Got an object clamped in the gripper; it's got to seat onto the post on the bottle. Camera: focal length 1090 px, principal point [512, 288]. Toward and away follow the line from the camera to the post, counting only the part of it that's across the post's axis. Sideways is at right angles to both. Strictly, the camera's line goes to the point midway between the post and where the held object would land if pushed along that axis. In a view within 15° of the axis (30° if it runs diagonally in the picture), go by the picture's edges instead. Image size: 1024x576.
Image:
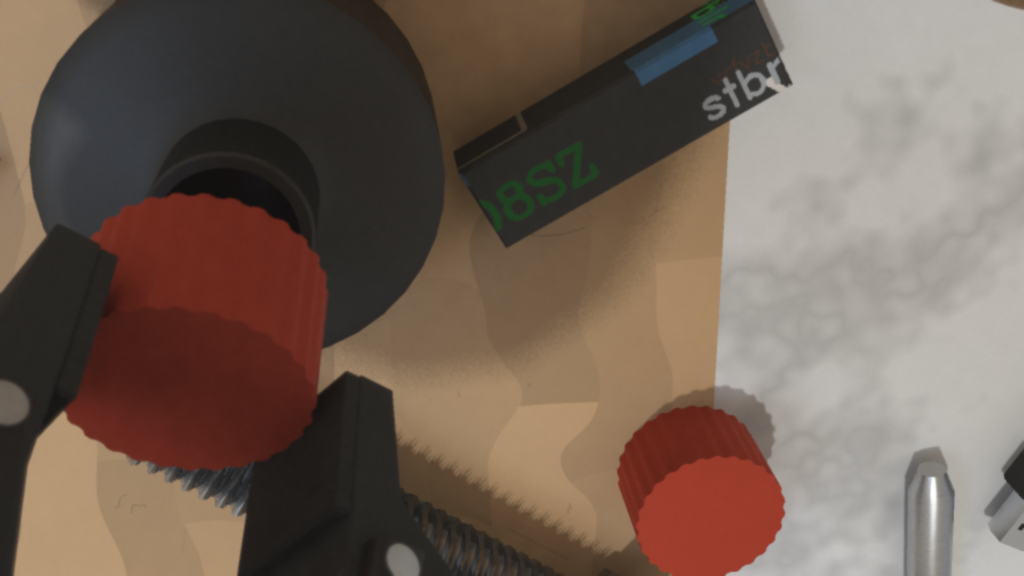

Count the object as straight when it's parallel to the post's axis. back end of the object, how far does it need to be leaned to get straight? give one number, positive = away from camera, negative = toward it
-20°
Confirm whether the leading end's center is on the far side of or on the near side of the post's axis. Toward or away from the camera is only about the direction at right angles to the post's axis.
far side
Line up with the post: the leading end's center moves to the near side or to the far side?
near side
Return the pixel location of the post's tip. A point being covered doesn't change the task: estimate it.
[228, 234]
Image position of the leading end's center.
[208, 282]
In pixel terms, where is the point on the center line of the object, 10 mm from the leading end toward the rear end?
[196, 339]
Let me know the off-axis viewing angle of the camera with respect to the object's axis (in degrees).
47
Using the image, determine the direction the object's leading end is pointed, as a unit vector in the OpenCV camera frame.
[-0.04, -0.72, 0.70]
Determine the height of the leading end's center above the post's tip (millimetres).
12.2
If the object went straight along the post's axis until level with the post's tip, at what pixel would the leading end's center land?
[219, 246]
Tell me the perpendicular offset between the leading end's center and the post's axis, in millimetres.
2.3
